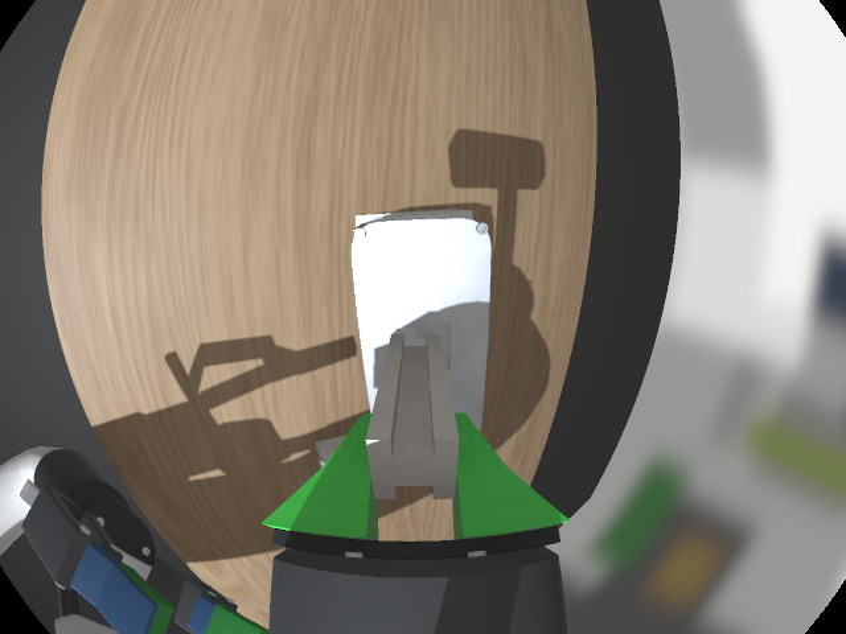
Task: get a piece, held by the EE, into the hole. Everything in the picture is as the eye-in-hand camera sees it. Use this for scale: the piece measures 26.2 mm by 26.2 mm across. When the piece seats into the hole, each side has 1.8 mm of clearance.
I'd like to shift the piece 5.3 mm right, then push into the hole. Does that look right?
No. Swing the piece's tail end 4.1° right and 6.1° farther from the camera, pivoting on its tip. Then make that move, and push it straight in.
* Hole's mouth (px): [424, 350]
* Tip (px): [415, 356]
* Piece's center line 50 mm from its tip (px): [414, 404]
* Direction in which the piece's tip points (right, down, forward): [-0.03, -0.25, 0.97]
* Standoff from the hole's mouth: 4.7 mm
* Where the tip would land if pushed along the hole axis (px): [415, 352]
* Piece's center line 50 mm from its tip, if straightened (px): [425, 412]
